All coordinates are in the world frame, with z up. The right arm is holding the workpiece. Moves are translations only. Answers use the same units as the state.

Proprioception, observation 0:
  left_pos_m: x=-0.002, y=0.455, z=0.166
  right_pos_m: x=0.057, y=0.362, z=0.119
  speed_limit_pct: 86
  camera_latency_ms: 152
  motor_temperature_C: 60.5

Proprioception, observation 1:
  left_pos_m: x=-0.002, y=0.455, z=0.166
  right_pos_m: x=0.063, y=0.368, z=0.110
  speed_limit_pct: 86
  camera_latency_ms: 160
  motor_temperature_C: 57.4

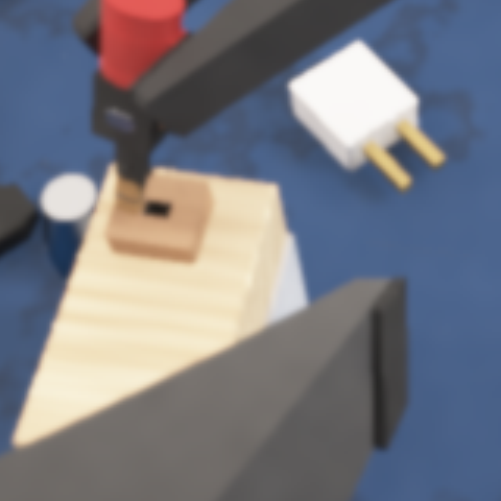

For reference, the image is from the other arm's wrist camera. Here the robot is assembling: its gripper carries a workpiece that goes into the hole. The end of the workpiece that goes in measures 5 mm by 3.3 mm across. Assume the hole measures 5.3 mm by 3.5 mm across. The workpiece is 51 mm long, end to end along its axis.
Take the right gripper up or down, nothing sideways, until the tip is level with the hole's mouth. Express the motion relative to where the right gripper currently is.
x=0.000, y=0.000, z=-0.002
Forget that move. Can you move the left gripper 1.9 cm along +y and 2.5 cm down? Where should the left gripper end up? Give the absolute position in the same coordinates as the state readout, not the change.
x=-0.002, y=0.474, z=0.141
